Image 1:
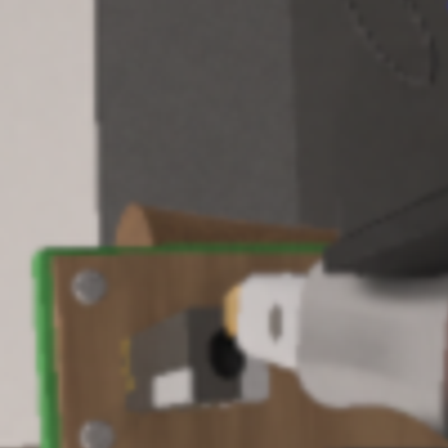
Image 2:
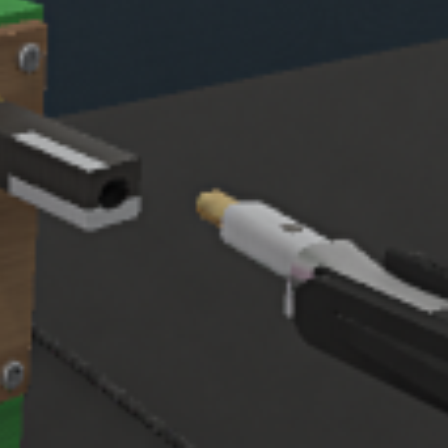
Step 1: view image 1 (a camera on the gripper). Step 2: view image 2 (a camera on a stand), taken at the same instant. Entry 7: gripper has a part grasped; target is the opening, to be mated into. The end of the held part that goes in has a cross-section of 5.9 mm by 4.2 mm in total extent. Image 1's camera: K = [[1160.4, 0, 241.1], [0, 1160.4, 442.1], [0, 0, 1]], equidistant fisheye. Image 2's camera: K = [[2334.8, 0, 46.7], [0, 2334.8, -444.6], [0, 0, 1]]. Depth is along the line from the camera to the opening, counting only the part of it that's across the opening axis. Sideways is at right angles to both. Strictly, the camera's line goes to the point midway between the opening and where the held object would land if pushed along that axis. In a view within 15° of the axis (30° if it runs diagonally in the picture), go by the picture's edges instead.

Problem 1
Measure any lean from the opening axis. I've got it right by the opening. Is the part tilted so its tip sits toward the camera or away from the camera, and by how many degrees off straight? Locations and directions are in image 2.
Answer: Tip away from the camera, 9°
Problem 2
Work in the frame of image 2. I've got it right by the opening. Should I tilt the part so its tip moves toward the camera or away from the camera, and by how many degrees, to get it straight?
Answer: Tip toward the camera, 9°
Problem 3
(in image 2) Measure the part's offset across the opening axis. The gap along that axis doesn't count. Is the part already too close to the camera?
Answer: No
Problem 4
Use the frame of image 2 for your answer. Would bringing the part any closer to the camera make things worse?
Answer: No
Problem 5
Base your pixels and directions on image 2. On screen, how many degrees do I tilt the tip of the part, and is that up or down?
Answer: 4°, down
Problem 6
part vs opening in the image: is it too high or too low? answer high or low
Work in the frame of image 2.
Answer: high
